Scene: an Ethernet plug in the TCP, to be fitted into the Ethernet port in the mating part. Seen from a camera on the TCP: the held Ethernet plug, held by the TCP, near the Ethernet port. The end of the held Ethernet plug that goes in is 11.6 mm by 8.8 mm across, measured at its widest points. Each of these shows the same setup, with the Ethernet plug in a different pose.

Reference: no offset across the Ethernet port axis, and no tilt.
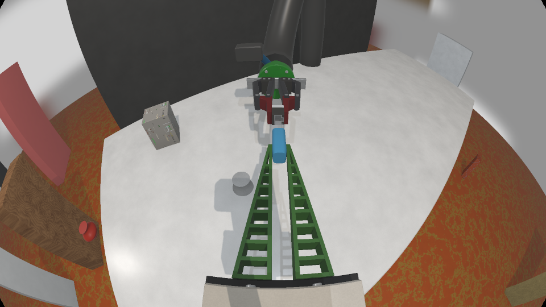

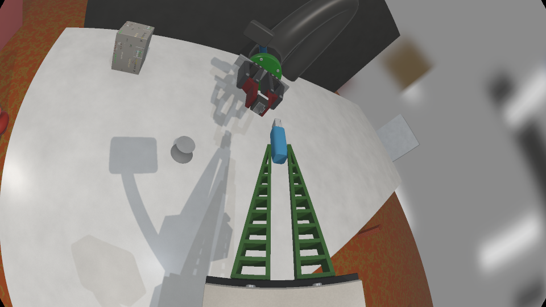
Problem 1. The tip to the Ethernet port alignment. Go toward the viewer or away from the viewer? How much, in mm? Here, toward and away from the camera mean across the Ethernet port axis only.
10.3 mm toward
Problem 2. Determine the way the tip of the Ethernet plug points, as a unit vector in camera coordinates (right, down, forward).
[-0.05, -0.74, 0.67]

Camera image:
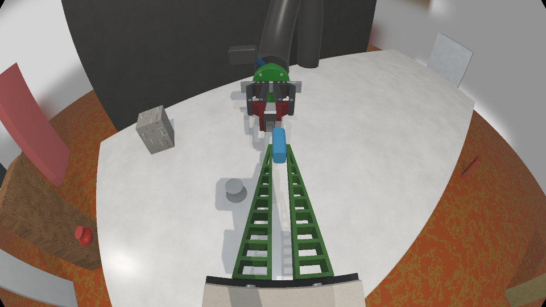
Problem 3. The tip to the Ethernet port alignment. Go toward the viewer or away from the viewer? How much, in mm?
1.9 mm away
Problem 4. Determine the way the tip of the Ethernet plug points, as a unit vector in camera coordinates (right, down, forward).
[0.00, -0.67, 0.74]
